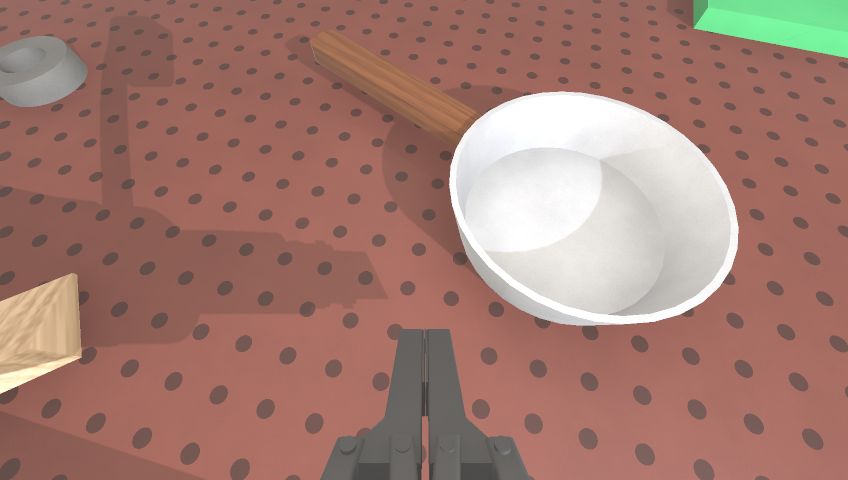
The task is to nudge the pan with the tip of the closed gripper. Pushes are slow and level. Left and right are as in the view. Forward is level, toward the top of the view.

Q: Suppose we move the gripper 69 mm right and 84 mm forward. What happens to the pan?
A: It slides along with almost no turn.
